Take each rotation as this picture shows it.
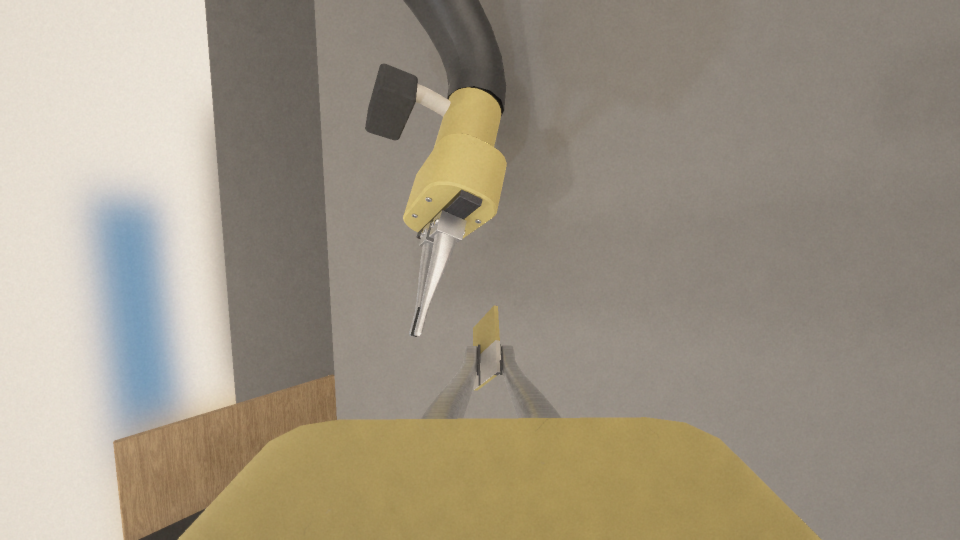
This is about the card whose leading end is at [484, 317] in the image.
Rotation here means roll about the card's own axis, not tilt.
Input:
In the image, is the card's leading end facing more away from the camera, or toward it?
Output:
Away
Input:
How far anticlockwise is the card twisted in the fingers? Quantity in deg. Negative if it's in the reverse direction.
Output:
-27
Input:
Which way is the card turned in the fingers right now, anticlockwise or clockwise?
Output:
Clockwise
